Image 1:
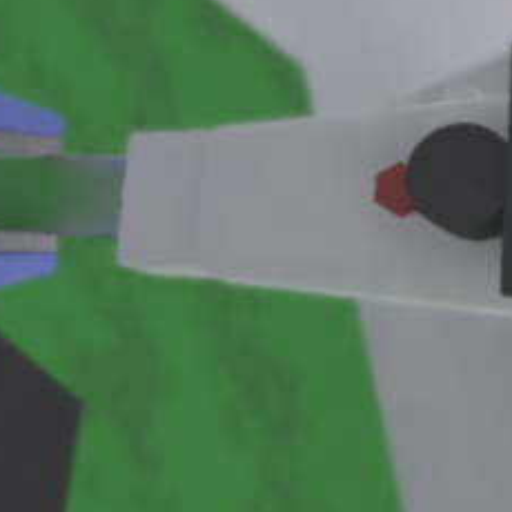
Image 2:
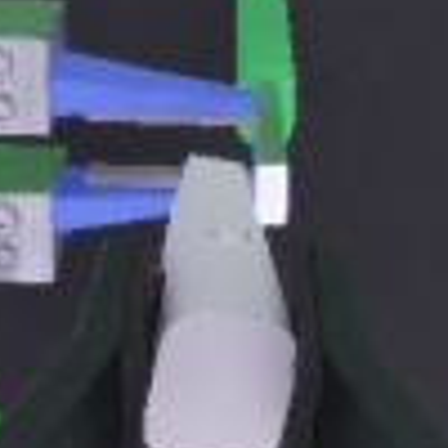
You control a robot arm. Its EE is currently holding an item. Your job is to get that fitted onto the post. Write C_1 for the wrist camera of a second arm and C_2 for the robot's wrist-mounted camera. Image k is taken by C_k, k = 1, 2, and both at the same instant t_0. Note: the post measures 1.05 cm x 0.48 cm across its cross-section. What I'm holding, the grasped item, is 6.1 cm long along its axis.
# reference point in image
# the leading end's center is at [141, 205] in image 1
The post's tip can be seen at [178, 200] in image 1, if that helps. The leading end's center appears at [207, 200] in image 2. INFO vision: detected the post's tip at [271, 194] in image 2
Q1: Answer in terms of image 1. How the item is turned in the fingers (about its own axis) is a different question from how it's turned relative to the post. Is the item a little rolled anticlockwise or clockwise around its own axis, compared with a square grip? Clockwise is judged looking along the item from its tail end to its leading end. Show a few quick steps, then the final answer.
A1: Across its leading end, its midline runs from [134, 269] to [148, 141]
Square in the fingers, that would run from [140, 270] to [142, 139]
So it's rolled about 10° clockwise
Answer: Clockwise
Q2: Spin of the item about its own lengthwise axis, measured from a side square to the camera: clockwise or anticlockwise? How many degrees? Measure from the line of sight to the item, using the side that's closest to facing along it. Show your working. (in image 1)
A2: Across its leading end, its midline runs from [134, 269] to [148, 141]
Square to the camera, that would run from [141, 270] to [142, 139]
So it's rolled about 11° clockwise
Answer: Clockwise, 11°
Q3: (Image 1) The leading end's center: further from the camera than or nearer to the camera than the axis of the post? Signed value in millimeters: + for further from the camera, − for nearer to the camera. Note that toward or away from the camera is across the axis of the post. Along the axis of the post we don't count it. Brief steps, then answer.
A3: Image 1: leading end at [141, 205], post at [178, 200]
Image 2: leading end at [207, 200], post at [271, 194]
Let g be the gap along the axis, d the offset away from image 1's camera, and s the offset downward in image 1
s ≈ 0.8 mm
In image 1 it looks -4.2 mm out along the axis: 0.86 g + 0.51 d = -4.2
In image 2 it looks -10.5 mm across the axis (right is positive): 1.0 d - 0.1 s = -10.5
Solving: g = 1.3 mm, d = -10.4 mm
Answer: -10.4
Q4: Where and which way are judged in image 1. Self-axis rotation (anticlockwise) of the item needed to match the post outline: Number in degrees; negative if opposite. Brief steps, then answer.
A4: Across its leading end, its midline runs from [134, 269] to [148, 141]
Matched to the post, that would run from [140, 270] to [142, 139]
So it's rolled about 10° clockwise
Answer: +10
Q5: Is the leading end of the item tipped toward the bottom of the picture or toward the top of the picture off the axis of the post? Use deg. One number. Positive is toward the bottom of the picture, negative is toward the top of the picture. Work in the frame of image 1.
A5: +2
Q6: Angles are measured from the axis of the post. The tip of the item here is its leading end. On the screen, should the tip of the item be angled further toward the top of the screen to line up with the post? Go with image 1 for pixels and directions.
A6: Yes
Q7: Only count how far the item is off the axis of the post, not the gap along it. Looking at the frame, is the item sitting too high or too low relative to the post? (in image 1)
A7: Too low
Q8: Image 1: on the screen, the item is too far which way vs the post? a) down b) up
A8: a
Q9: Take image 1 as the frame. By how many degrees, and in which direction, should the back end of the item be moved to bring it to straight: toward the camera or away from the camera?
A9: 2°, toward the camera
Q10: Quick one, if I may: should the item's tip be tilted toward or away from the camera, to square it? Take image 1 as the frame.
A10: Away
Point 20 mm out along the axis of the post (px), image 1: [331, 207]
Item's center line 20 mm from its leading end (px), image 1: [306, 206]
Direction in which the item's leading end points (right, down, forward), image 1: [-0.81, -0.01, 0.58]
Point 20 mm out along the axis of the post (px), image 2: [275, 250]
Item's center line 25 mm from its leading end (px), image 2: [212, 268]
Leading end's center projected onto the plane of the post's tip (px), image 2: [207, 197]
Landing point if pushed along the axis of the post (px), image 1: [131, 204]
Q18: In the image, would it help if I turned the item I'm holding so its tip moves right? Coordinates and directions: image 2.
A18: Yes
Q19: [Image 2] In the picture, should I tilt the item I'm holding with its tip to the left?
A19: No
